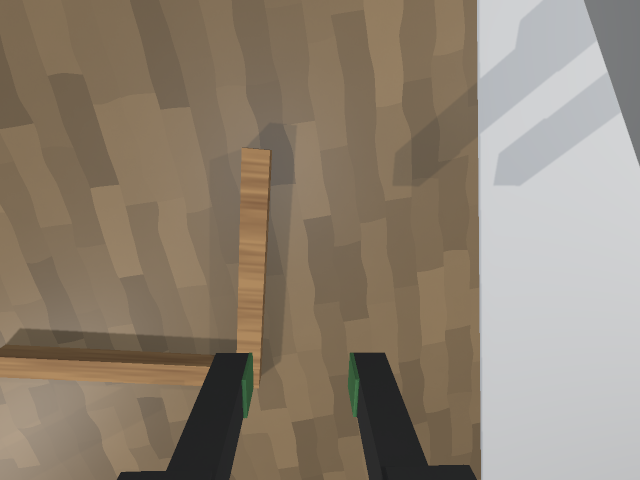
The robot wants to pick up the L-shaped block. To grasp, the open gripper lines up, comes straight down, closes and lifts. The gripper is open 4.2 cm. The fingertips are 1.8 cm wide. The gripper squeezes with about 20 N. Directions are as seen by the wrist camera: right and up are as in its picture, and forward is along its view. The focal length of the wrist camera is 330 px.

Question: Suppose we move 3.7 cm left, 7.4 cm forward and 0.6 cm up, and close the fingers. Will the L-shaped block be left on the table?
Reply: No.

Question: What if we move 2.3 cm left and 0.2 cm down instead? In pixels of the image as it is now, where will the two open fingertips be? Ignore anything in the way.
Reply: (201, 374) and (297, 374)

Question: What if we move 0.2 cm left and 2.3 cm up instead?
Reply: (248, 317) and (344, 317)
